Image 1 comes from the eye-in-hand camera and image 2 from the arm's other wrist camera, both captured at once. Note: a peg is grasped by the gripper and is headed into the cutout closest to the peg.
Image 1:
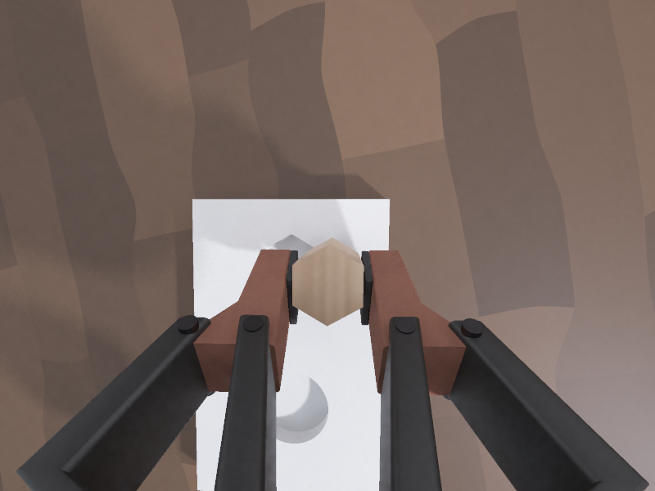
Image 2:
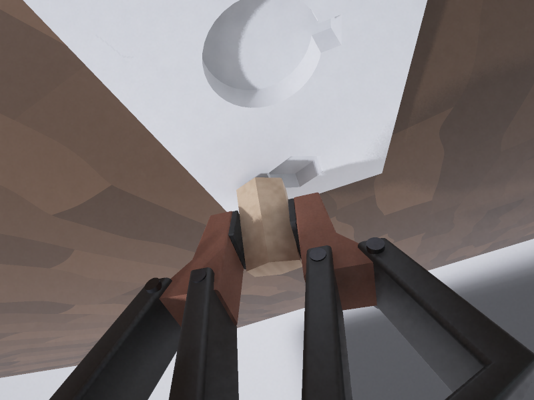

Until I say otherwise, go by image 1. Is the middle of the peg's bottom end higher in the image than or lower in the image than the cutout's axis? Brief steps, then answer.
Tip at (331, 267), cutout at (291, 267)
Gap along the axis ≈ 2.1 mm
Pushed straight in, it lands at (332, 266)
Its miss has a component of 1.8 px up in the image
Scale that way ≈ 2.59 px/mm
Offset = 1.8 / 2.59 = 0.7 mm
So: higher

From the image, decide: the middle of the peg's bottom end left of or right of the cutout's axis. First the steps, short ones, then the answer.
Tip at (331, 267), cutout at (291, 267)
Gap along the axis ≈ 2.1 mm
Pushed straight in, it lands at (332, 266)
Its miss has a component of 41.1 px right
Scale that way ≈ 2.58 px/mm
Offset = 41.1 / 2.58 = 15.9 mm
So: right

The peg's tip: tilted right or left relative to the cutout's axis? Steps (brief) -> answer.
Tip at (331, 267)
30 mm back along its center line: (328, 283)
If it were straight, that would be at (320, 282)
The difference has a component of 7.8 px right
At about 3.47 px/mm, that's 7.8 / 3.47 = 2.2 mm
Its rear end leans asin(2.2 / 30) = 4° that way, so its tip points left
So: left
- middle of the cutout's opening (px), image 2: (295, 173)
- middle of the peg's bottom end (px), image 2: (262, 190)
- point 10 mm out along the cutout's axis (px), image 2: (302, 193)
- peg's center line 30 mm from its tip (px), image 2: (274, 258)
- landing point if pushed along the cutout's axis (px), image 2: (260, 185)
